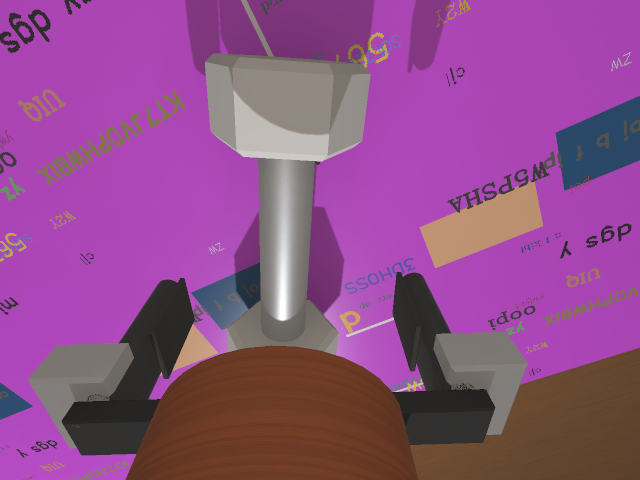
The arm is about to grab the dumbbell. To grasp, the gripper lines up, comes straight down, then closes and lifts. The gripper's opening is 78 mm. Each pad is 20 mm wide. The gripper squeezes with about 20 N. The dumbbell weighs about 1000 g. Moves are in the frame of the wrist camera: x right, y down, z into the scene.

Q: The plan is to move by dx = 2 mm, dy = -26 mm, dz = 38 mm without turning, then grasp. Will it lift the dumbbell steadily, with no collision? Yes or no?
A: Yes
